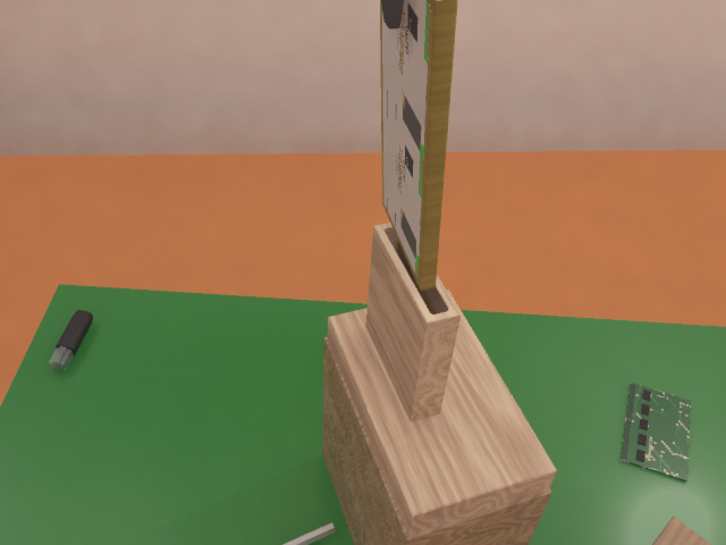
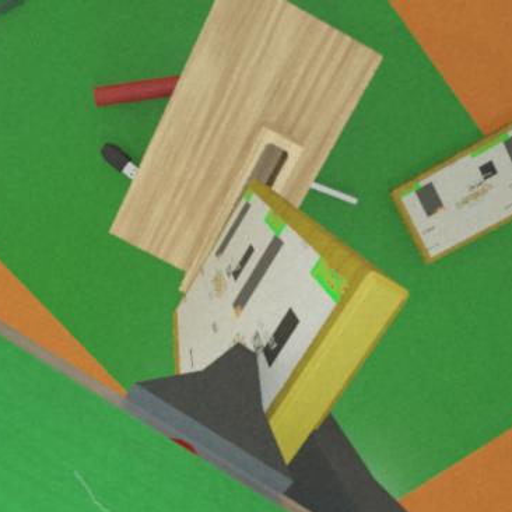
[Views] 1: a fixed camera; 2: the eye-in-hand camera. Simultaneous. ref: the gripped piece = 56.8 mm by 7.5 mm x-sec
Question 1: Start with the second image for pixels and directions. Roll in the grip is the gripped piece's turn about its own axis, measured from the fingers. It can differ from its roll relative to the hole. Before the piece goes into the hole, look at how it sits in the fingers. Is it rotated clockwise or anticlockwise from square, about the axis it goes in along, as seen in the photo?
It's rotated anticlockwise from square.
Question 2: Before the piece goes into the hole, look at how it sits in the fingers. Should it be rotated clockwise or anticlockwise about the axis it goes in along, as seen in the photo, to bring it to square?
It should be rotated clockwise.
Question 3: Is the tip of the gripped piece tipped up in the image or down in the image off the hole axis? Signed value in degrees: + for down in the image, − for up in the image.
1
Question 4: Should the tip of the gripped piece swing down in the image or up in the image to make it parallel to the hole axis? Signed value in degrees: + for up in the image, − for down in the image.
1
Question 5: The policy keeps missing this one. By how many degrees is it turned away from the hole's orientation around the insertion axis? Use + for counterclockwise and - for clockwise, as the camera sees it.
-3°
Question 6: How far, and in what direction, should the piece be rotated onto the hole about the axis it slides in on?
3 degrees counterclockwise
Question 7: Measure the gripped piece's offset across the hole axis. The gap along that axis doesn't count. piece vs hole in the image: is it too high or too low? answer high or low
low
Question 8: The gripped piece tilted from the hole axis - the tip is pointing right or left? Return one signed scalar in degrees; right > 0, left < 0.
-8
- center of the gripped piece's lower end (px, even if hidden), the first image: (407, 244)
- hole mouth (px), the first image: (414, 267)
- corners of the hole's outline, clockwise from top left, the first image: (383, 228), (400, 225), (449, 310), (431, 314)
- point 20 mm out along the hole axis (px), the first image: (419, 233)
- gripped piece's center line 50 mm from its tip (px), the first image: (409, 163)
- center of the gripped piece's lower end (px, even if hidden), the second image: (220, 252)
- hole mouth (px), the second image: (239, 222)
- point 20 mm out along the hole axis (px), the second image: (237, 233)
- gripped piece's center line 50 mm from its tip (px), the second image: (233, 289)
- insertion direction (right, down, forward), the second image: [0.07, -0.34, 0.94]
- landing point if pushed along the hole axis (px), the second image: (220, 250)
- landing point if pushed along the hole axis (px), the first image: (407, 249)
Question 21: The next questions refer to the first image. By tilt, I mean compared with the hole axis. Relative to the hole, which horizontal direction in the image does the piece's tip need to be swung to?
Left
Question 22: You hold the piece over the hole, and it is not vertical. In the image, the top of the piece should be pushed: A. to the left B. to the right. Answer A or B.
B
